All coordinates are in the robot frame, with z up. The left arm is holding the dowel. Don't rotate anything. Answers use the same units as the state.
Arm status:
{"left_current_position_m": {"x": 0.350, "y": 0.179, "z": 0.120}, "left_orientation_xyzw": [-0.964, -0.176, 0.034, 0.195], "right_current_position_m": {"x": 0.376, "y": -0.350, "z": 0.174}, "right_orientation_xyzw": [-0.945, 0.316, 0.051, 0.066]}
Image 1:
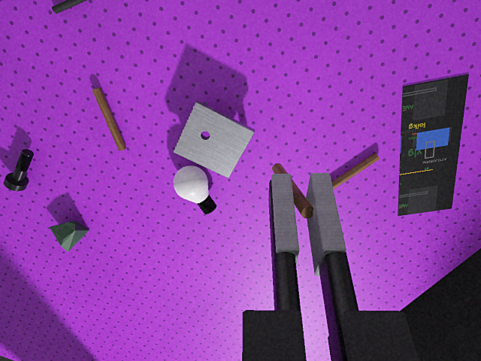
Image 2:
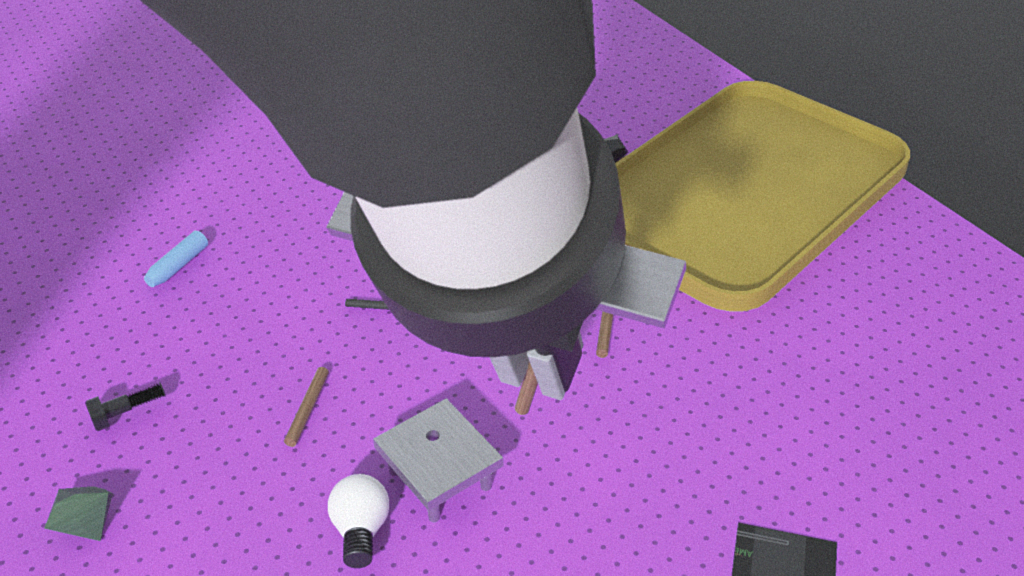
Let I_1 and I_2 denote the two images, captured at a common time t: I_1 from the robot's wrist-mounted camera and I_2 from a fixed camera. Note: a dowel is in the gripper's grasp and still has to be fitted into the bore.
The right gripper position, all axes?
{"x": 0.376, "y": -0.350, "z": 0.174}
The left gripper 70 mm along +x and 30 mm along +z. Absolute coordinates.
{"x": 0.420, "y": 0.179, "z": 0.150}
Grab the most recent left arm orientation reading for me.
[-0.964, -0.176, 0.034, 0.195]
